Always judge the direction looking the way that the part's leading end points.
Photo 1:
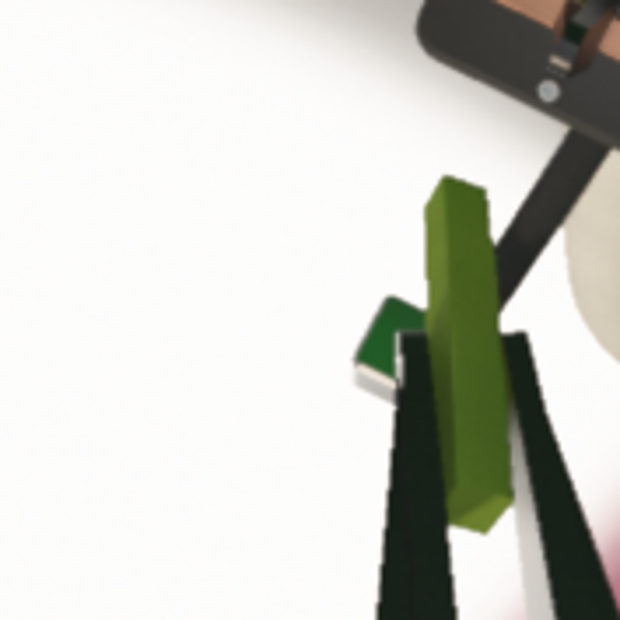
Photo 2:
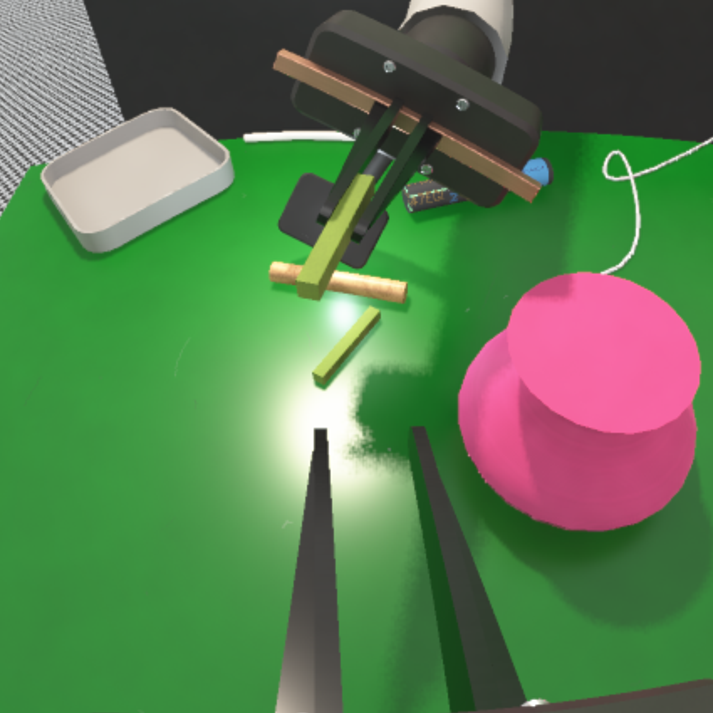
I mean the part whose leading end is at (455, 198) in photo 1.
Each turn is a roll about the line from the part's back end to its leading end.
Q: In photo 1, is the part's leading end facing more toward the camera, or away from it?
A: Away
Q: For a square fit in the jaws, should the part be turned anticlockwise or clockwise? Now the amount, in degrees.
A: 23° anticlockwise
